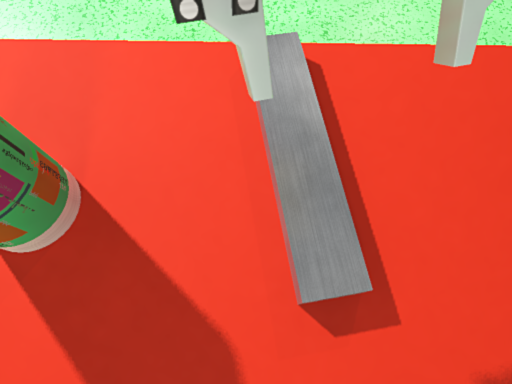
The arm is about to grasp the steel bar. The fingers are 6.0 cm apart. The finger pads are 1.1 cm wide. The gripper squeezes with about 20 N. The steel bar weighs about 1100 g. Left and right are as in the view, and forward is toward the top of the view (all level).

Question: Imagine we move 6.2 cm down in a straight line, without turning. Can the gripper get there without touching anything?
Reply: Yes
